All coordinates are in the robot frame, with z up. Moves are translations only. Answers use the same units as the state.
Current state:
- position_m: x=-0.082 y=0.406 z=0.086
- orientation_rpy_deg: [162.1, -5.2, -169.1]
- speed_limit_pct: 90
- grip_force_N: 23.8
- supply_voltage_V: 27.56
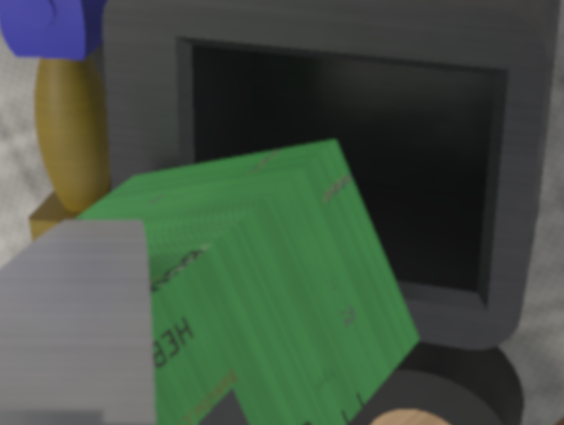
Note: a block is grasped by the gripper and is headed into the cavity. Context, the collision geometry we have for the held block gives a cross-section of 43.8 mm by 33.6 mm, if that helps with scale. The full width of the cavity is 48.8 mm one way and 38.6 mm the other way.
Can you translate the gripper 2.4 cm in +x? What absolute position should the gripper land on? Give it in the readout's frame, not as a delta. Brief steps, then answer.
Now at x=-0.082 y=0.406 z=0.086
Move by x=0.024 y=0.000 z=0.000
x: -0.082 + 0.024 = -0.058
y: 0.406 + 0.000 = 0.406
z: 0.086 + 0.000 = 0.086
Final answer: x=-0.058 y=0.406 z=0.086
